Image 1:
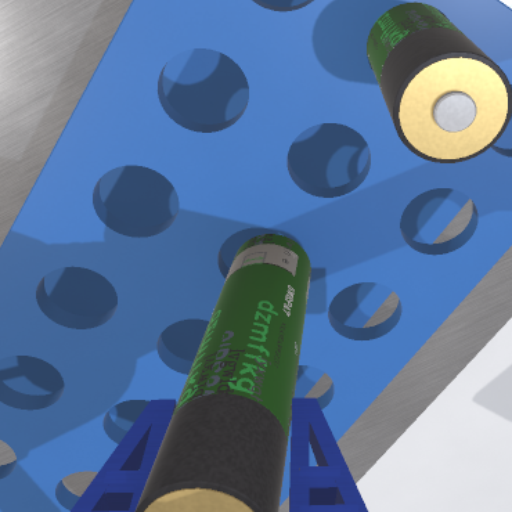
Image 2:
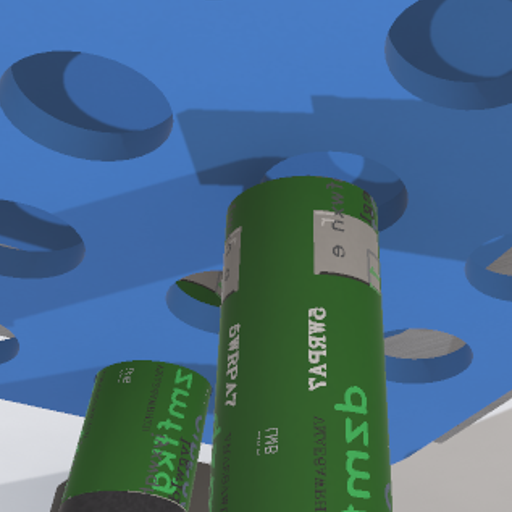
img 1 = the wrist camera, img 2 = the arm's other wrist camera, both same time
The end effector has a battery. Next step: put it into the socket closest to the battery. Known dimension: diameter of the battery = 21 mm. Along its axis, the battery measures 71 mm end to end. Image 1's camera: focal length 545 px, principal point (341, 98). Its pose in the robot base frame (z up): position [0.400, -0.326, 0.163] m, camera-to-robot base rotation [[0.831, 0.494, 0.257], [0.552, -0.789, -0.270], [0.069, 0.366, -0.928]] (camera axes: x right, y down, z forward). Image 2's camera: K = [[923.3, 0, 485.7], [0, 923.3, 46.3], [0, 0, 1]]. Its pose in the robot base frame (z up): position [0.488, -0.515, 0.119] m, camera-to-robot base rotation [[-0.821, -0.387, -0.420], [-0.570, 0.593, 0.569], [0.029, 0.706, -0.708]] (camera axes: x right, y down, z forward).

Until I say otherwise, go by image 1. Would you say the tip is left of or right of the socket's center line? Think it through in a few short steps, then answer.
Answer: Tip at (272, 268), socket at (257, 260)
Gap along the axis ≈ 2.8 mm
Pushed straight in, it lands at (272, 261)
Its miss has a component of 15.2 px right
Scale that way ≈ 3.68 px/mm
Offset = 15.2 / 3.68 = 4.1 mm
Final answer: right
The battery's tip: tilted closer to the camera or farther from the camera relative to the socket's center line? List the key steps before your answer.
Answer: If it were straight, the battery would be seen about 39° from end-on
It's seen about 34° from end-on
Its rear end leans 39 - 34 = 5° closer to the camera, so its tip points farther from the camera
Final answer: farther
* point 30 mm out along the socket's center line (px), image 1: (247, 347)
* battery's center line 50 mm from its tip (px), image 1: (231, 424)
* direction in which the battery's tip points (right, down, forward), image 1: [0.02, -0.26, 0.96]
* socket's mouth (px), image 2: (333, 197)
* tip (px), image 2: (303, 212)
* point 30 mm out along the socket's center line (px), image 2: (312, 399)
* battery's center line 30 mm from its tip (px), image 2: (302, 429)
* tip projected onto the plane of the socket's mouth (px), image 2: (305, 196)
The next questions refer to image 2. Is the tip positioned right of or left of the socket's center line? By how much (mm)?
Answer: left, 4.1 mm
